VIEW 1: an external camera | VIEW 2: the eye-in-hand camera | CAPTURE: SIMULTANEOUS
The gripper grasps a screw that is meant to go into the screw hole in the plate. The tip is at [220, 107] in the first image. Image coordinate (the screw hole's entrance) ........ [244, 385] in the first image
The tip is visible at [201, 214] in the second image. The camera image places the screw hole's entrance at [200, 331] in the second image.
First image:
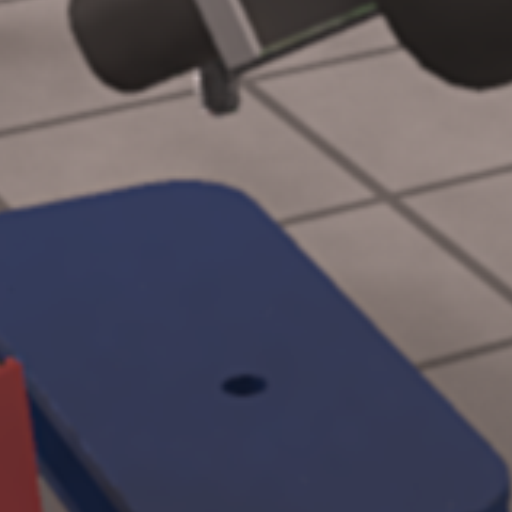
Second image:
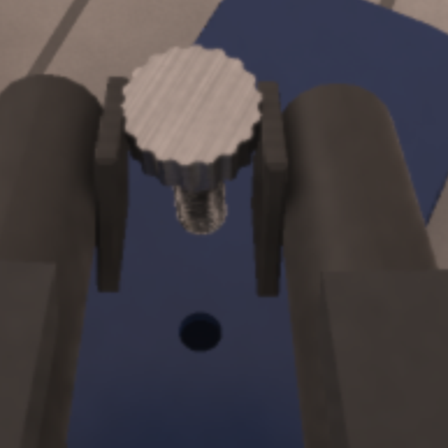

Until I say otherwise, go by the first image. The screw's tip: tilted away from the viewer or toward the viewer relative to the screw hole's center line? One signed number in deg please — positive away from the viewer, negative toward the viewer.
2

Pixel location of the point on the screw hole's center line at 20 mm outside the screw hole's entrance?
[231, 261]

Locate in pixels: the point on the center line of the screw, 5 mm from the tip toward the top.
[216, 74]

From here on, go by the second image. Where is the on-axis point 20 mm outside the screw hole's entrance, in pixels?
[199, 284]

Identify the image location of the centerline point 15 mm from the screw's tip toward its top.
[195, 155]

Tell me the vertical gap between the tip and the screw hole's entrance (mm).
43.6

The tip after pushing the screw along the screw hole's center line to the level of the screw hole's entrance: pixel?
[202, 334]

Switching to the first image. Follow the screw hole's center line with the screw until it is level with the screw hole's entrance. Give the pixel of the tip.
[248, 385]

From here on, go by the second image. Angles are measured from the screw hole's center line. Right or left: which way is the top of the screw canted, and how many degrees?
Left, 2 degrees

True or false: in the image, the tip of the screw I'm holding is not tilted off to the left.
True
